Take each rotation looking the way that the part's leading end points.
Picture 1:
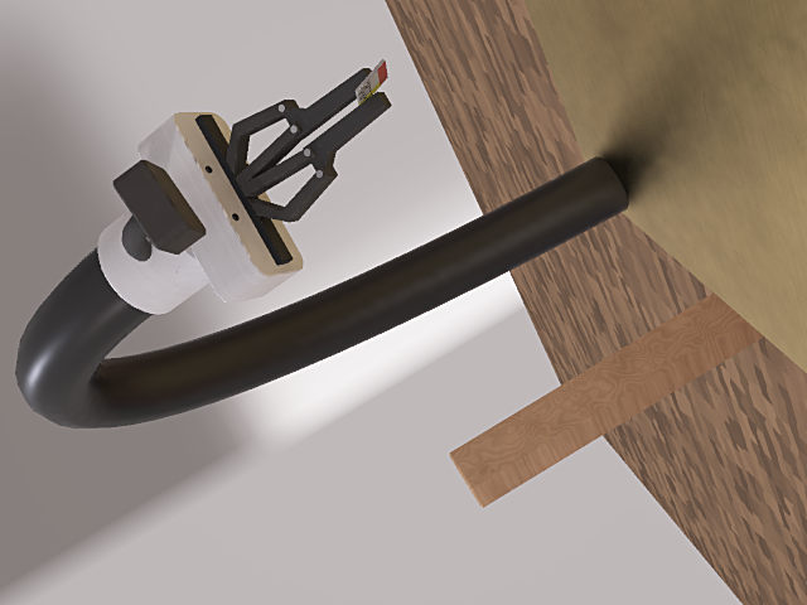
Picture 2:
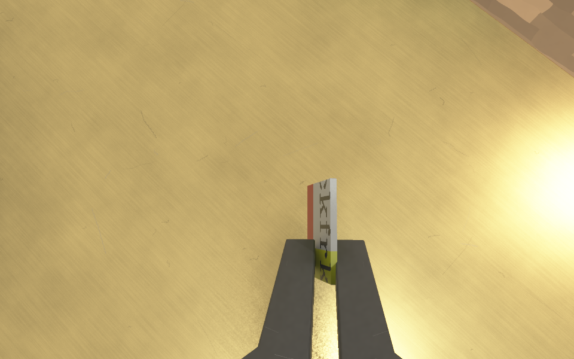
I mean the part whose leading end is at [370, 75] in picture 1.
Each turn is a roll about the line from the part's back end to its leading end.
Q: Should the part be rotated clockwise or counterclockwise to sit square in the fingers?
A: counterclockwise

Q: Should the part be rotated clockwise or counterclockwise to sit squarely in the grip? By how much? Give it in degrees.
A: counterclockwise, 20°
